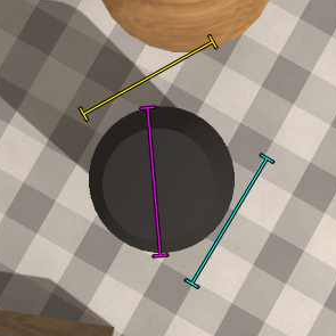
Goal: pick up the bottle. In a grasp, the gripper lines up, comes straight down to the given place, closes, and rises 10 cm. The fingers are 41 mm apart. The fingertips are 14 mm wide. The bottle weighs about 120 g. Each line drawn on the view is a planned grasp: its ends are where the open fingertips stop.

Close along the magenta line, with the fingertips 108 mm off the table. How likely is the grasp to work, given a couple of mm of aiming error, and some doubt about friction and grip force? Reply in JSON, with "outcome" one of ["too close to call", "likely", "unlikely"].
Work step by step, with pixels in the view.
Open fingertips: (147, 107) and (160, 255)
Way in: clear.
The fingers overlap it by 22 mm from their tips.
Width at the pads: 27 mm
Once gripped, the pads press on it head-on.
Weight: about 120 g
Center of mass: (163, 175), 2 mm horizontally from the middle of where it's gripped
The pads can hold that.
Answer: {"outcome": "likely"}
